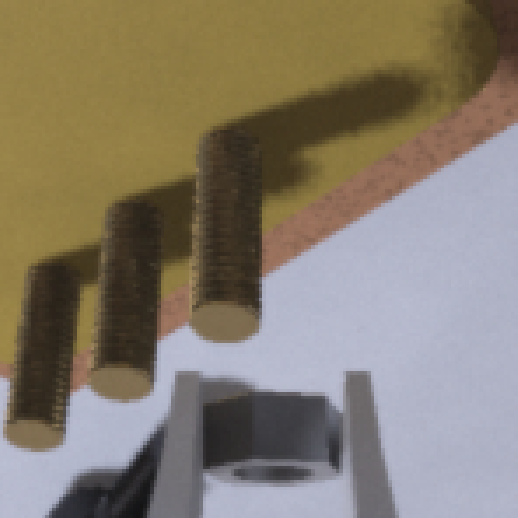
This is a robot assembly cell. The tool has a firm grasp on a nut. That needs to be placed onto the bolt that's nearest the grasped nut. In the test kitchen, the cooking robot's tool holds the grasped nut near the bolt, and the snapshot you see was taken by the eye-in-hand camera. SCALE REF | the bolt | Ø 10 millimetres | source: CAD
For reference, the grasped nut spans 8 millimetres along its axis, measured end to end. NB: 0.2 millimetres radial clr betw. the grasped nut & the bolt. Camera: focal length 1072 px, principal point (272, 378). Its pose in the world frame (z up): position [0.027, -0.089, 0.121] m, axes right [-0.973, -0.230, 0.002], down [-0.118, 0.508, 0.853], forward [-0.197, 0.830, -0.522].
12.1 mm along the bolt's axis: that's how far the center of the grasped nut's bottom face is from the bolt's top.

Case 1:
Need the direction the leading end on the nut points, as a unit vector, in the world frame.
[0.06, -0.25, -0.97]

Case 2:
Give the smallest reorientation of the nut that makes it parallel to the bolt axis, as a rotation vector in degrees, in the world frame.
[15, 4, 0]

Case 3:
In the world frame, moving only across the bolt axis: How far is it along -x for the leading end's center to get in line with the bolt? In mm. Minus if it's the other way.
-6

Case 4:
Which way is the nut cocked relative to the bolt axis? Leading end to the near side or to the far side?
near side

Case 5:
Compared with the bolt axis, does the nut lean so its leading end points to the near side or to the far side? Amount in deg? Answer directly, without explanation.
15° to the near side

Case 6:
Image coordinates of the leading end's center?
(273, 407)

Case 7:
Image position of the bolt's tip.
(225, 324)

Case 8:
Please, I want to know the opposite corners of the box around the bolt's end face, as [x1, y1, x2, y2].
[189, 304, 261, 344]

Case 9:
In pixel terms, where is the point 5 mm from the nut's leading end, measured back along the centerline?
(273, 446)

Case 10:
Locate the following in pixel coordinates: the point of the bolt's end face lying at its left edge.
(188, 324)

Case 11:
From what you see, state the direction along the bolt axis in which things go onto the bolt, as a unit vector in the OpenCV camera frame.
[0.00, -0.85, 0.52]

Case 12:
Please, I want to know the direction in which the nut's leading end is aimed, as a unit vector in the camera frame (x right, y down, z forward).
[0.00, -0.96, 0.28]

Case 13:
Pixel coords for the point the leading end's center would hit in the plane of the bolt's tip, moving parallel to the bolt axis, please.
(273, 329)
